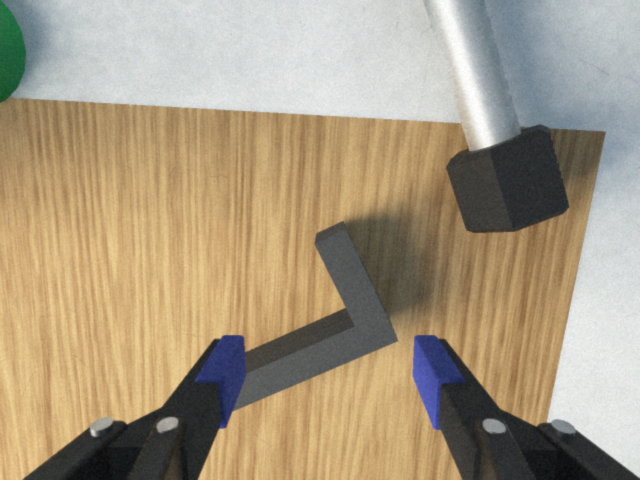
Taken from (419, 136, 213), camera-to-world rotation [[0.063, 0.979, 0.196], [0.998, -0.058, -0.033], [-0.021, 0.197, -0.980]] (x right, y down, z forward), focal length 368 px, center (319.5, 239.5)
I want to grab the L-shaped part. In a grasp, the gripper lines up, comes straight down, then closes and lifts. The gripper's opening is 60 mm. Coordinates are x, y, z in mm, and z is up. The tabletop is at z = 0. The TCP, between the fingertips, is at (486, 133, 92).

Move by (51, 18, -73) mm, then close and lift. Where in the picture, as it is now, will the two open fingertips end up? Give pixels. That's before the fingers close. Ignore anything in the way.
(312, 371) and (416, 372)

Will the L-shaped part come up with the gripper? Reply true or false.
false
